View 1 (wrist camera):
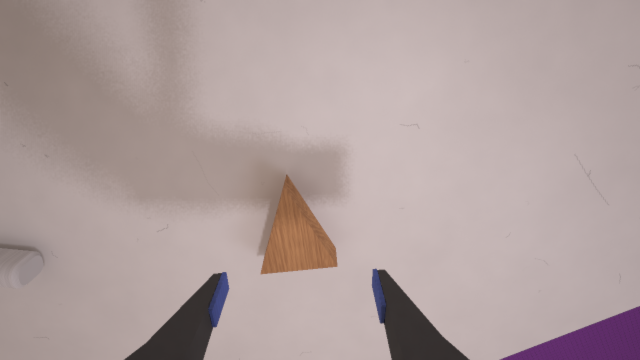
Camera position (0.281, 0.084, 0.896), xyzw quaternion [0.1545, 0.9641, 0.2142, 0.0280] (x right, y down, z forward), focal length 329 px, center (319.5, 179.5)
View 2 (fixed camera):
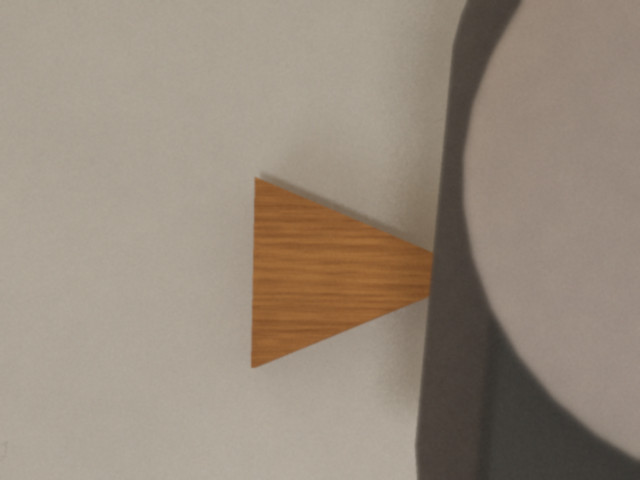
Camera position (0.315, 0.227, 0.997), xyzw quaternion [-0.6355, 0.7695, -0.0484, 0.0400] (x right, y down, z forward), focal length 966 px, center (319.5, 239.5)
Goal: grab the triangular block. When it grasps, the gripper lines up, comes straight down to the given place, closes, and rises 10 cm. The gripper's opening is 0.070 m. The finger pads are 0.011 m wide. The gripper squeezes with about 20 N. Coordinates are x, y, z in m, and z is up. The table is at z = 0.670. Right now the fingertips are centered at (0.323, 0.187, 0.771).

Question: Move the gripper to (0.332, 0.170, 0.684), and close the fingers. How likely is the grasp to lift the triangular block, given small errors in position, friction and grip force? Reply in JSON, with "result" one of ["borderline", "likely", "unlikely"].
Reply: {"result": "borderline"}

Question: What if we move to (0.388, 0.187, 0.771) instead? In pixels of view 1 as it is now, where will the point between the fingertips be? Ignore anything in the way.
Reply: (180, 310)

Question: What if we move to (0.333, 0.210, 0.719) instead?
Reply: (300, 253)

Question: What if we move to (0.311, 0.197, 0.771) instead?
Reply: (329, 287)

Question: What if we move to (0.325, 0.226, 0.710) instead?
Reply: (319, 260)

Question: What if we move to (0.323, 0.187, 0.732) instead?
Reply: (302, 232)

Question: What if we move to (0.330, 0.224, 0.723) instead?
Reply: (311, 271)

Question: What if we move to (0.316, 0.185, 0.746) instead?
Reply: (312, 240)

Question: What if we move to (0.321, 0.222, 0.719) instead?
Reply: (323, 263)
